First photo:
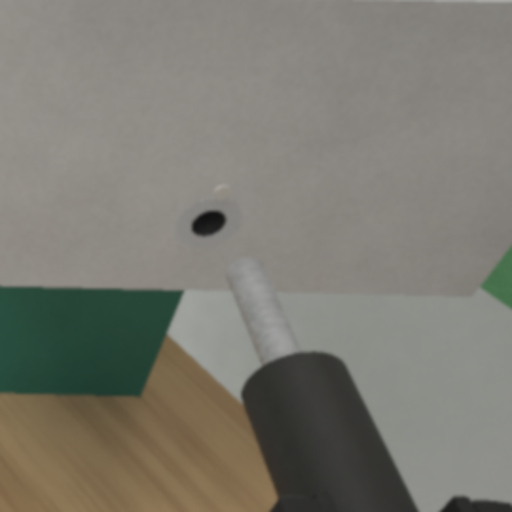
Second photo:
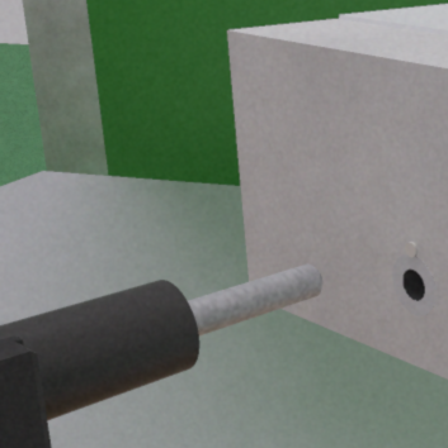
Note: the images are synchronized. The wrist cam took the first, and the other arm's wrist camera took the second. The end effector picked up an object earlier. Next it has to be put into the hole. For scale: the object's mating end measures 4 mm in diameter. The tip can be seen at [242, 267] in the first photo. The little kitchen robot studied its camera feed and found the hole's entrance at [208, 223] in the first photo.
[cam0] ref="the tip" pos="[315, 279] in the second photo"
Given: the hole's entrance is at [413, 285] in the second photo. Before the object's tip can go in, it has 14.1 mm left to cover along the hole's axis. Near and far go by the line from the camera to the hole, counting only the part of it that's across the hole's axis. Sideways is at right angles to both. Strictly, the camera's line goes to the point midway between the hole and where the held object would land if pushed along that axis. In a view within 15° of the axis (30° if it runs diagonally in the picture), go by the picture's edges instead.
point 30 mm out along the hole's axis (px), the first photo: [281, 401]
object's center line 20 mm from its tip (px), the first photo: [300, 400]
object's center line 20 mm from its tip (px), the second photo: [155, 330]
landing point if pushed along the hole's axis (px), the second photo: [405, 248]
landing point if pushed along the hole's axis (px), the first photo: [210, 193]
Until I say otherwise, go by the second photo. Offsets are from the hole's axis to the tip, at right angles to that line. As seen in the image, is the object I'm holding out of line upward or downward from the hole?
upward
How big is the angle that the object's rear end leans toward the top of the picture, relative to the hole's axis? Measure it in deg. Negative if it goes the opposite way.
+0.5
